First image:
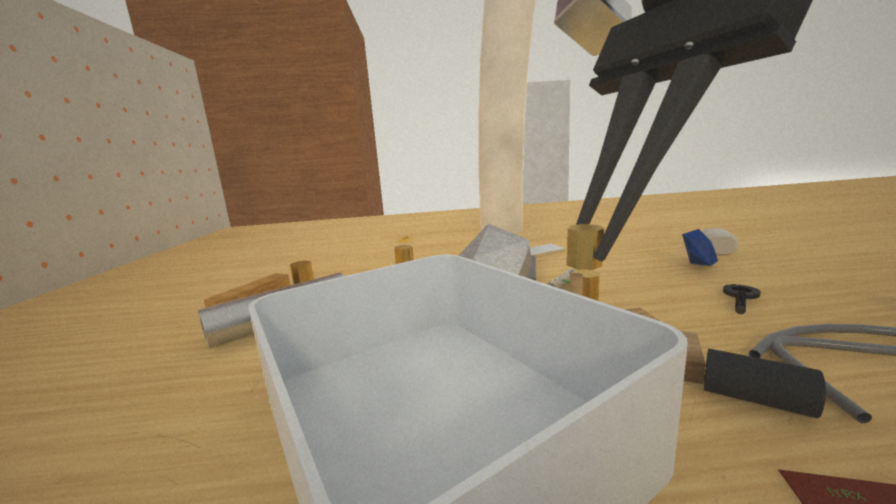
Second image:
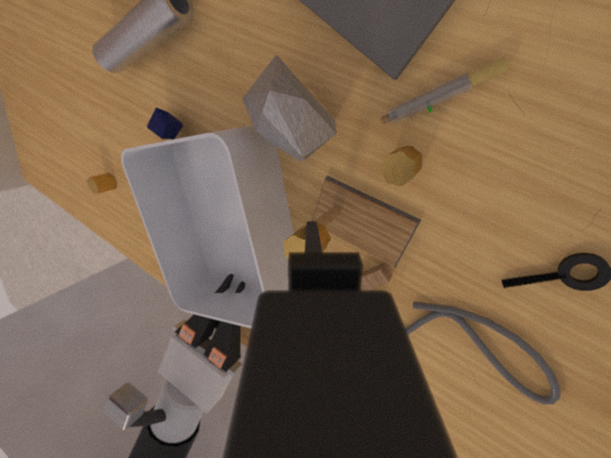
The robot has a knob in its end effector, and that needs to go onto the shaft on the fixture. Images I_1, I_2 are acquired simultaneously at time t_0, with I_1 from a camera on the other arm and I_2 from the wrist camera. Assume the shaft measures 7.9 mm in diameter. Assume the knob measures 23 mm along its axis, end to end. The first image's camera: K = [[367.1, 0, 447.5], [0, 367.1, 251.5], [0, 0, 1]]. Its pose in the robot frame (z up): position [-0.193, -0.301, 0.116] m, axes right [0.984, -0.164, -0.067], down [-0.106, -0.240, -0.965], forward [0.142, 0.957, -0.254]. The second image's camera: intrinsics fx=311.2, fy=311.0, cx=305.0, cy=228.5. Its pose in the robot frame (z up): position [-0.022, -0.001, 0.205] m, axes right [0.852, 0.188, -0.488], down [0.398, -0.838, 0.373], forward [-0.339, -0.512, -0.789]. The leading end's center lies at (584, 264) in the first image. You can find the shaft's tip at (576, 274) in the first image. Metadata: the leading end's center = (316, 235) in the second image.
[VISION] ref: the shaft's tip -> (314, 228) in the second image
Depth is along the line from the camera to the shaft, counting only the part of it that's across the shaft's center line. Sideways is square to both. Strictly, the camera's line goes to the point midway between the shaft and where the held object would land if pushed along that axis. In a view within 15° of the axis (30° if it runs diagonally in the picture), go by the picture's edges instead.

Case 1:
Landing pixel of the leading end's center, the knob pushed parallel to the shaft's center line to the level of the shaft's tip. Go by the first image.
(583, 274)
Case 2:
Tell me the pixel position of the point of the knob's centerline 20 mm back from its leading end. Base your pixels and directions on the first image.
(585, 232)
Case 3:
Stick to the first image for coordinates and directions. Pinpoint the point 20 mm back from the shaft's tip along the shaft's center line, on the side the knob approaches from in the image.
(577, 242)
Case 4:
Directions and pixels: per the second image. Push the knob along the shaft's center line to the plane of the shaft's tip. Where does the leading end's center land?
(320, 231)
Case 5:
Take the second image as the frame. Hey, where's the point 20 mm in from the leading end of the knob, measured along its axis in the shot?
(300, 249)
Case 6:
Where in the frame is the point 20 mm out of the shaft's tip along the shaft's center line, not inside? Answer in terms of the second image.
(298, 241)
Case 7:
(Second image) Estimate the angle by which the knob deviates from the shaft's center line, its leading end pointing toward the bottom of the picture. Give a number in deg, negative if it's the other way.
-1
